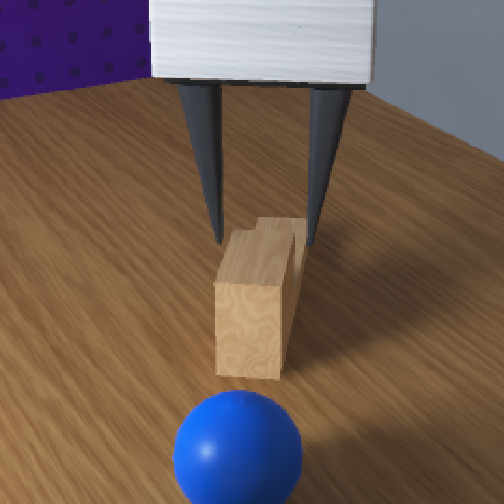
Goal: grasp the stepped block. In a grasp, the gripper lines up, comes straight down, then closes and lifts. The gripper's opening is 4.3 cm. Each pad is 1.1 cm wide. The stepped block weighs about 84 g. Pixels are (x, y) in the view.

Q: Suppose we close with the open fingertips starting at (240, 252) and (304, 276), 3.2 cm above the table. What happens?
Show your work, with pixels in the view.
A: Way in: clear.
The fingers overlap it by 1.9 cm from their tips.
They meet a corner or a slope.
That's too steep for friction to hold.
Answer: It slips out as the fingers close.
